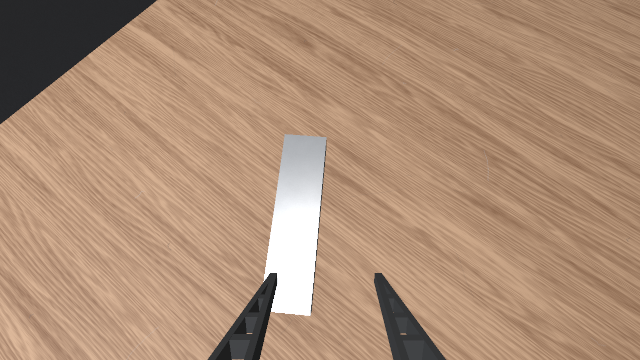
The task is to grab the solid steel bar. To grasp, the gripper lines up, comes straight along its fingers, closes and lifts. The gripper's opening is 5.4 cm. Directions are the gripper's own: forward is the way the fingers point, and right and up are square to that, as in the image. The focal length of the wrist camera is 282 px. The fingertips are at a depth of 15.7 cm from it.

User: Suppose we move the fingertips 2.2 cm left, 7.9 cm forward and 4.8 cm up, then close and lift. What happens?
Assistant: The fingers miss it, and close on air.

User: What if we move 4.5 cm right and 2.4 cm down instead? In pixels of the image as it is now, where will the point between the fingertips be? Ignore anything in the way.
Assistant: (403, 313)

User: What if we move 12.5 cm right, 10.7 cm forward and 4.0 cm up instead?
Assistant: (468, 162)

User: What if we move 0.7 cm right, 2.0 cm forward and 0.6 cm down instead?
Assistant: (335, 266)

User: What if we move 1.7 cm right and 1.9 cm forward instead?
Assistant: (353, 258)
